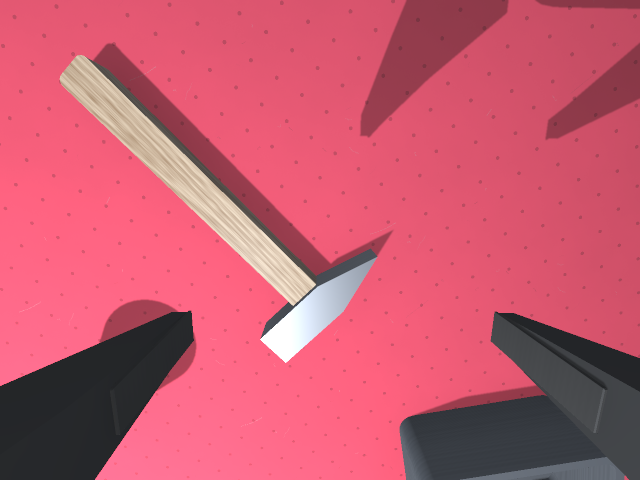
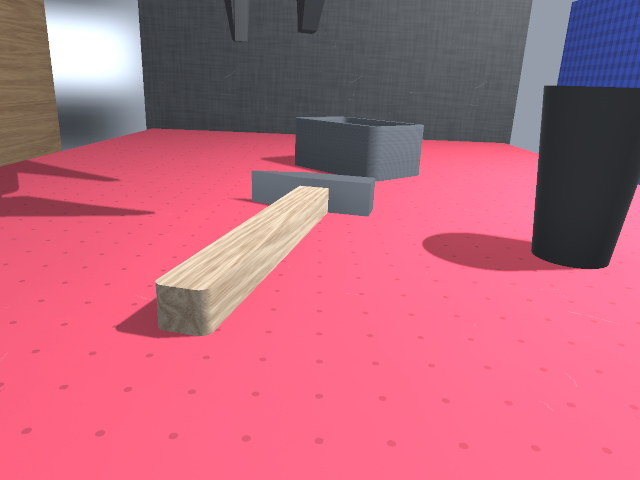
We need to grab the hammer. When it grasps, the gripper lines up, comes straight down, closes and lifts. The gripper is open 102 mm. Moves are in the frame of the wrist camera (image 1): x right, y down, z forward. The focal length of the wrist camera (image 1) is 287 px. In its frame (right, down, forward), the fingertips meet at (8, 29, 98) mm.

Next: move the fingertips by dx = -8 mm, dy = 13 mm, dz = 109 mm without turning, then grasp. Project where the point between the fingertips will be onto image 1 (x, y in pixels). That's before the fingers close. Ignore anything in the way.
(320, 298)

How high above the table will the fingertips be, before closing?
23 mm

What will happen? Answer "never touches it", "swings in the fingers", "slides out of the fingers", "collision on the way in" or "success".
success

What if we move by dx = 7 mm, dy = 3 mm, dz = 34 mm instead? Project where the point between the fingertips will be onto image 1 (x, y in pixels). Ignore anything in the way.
(353, 310)

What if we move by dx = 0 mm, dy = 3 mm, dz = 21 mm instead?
(339, 318)
